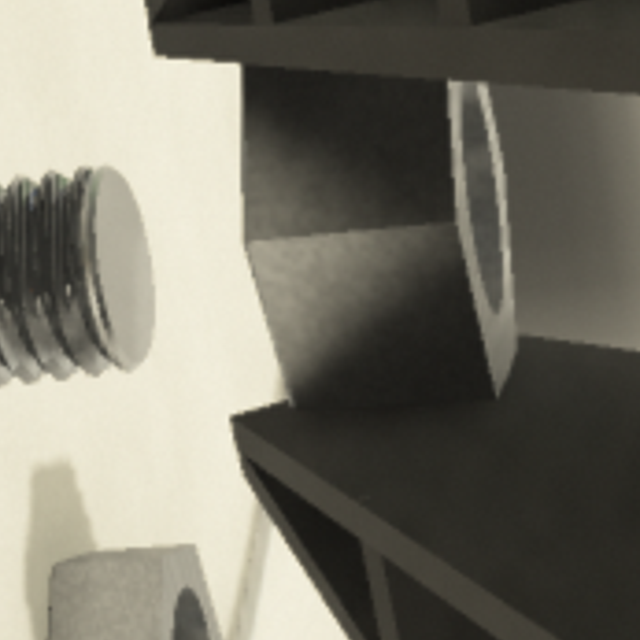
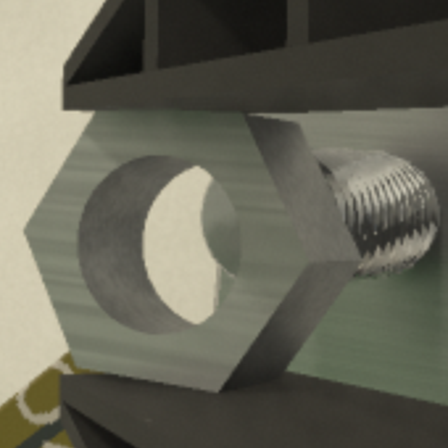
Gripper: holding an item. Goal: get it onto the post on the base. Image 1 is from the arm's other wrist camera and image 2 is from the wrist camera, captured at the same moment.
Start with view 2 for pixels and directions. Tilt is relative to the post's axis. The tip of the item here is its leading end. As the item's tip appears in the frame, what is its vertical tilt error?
Tip tilted down
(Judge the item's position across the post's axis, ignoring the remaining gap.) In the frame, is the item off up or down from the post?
down
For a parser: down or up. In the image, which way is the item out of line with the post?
down
